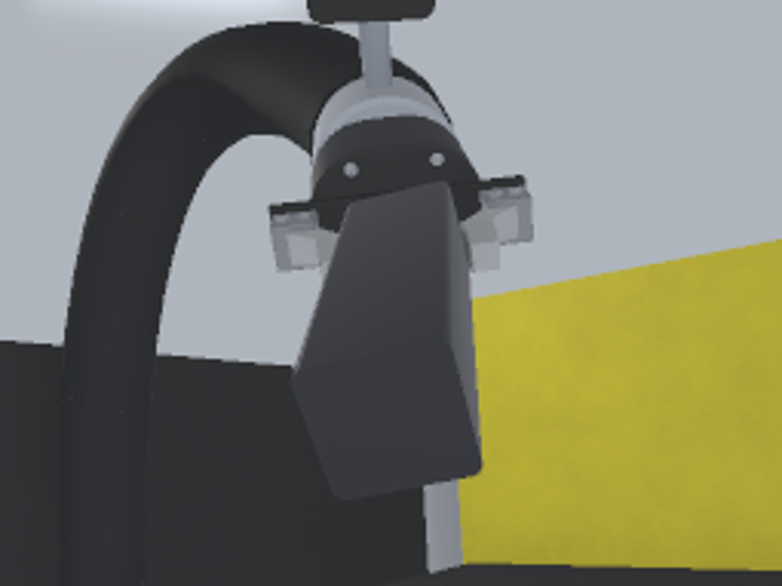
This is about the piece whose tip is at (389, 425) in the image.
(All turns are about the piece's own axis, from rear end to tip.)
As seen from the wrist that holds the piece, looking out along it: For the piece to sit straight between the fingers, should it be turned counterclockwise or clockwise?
Counterclockwise
